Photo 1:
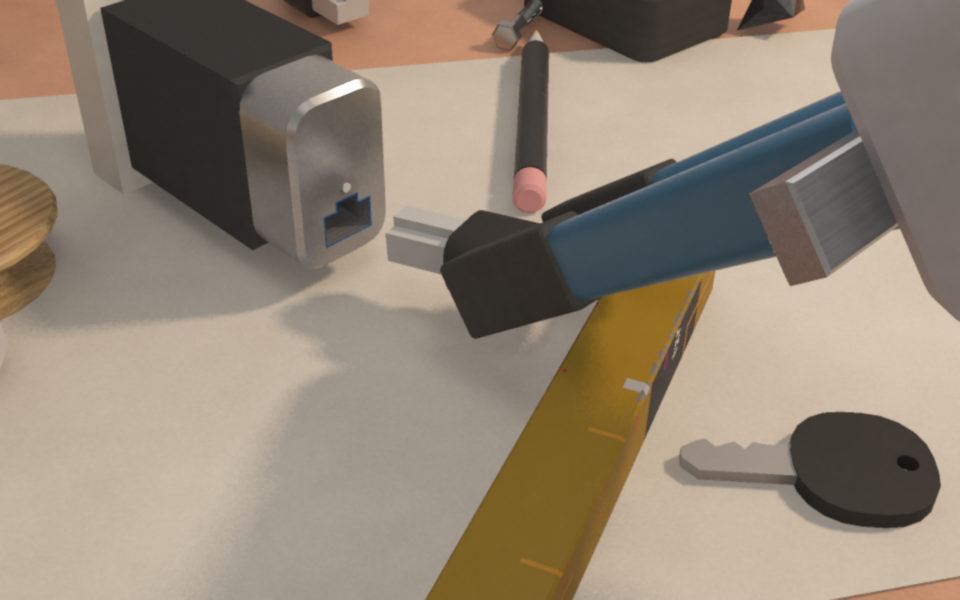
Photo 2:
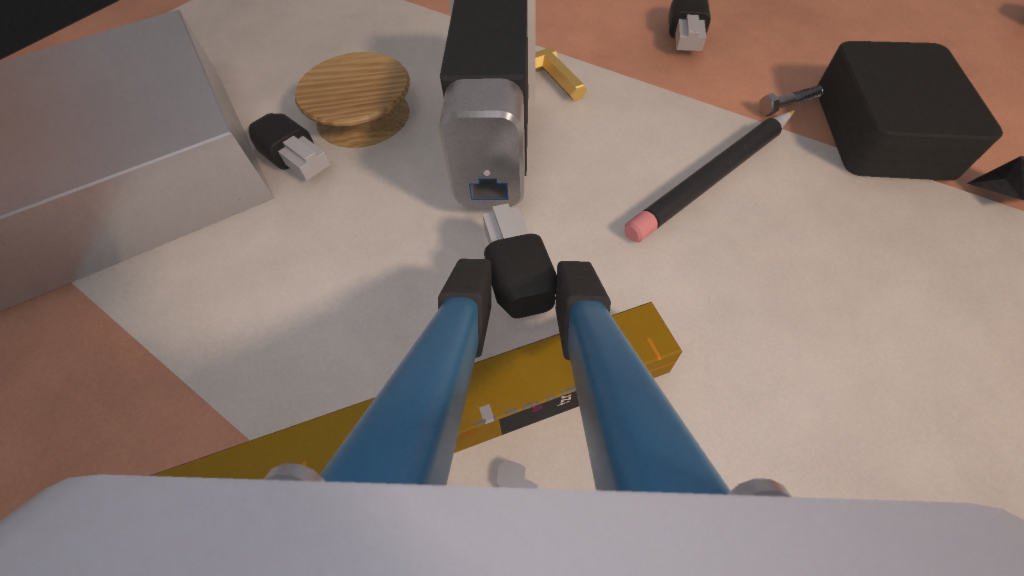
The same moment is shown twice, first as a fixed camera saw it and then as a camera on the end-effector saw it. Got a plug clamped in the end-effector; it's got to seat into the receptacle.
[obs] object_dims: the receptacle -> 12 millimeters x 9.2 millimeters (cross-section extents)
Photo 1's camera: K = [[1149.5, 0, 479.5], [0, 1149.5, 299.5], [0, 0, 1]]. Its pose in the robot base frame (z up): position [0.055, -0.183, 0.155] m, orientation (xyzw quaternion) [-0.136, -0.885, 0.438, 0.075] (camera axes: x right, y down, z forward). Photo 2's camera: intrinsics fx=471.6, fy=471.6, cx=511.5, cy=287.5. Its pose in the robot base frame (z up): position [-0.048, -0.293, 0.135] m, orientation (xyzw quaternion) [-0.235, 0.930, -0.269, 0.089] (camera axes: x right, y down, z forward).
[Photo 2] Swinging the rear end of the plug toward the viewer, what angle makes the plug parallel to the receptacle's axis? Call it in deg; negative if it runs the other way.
-6
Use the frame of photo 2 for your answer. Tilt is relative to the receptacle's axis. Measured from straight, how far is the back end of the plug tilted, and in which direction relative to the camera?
6°, toward the camera
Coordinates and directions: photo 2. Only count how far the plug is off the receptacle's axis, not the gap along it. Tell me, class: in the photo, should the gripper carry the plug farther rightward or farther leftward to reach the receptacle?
It should carry it farther leftward.
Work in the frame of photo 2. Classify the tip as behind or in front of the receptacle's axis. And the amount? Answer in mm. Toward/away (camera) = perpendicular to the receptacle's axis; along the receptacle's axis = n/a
0.8 mm in front
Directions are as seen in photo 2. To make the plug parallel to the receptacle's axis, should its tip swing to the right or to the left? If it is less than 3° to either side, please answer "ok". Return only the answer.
right
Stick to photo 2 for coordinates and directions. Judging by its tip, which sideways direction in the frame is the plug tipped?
Left
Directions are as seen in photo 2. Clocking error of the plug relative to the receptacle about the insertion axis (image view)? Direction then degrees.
CW 2 deg
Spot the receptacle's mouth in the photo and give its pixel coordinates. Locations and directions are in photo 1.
(348, 221)
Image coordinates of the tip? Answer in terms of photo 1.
(400, 234)
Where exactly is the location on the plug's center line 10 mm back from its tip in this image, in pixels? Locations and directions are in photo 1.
(442, 244)
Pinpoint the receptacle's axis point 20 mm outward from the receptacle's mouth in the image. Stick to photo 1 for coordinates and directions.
(412, 260)
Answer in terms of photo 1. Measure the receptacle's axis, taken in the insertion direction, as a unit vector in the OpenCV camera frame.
[-0.71, -0.43, 0.56]
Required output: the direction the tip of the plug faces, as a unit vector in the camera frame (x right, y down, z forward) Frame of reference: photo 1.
[-0.88, -0.23, 0.41]
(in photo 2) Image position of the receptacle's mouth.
(488, 191)
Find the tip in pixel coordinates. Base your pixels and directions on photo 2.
(500, 217)
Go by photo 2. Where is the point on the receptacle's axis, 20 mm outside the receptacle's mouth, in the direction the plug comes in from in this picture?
(485, 238)
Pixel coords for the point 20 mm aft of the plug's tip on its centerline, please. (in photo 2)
(517, 263)
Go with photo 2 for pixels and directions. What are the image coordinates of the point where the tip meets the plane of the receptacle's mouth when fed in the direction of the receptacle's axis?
(502, 190)
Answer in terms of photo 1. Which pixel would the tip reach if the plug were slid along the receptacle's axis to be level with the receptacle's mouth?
(364, 212)
